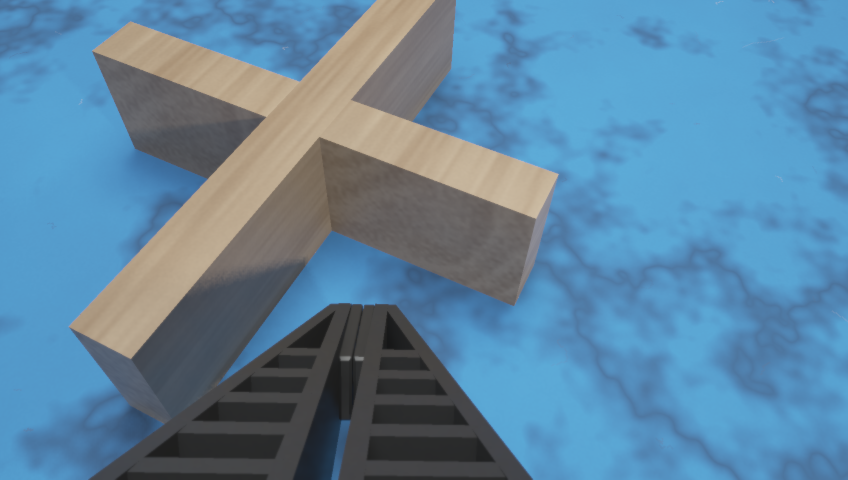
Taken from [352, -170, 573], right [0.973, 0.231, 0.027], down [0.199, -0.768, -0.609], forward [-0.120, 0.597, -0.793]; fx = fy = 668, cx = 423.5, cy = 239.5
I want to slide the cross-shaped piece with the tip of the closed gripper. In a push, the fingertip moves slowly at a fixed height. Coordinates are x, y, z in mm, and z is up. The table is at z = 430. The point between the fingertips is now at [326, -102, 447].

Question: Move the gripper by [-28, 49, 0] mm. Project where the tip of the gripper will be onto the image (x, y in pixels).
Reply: [314, 150]

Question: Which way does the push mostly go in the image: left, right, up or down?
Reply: up

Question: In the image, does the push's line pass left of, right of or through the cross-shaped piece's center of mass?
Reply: Through it

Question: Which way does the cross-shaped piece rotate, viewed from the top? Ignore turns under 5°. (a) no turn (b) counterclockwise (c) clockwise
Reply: a
